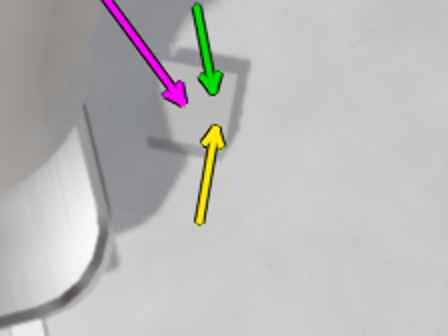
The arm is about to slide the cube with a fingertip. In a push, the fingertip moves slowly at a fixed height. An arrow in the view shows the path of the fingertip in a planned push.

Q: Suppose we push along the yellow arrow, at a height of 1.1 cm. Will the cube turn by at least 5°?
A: Yes

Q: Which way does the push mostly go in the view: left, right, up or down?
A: up

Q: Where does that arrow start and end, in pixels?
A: From [199, 221] to [215, 128]
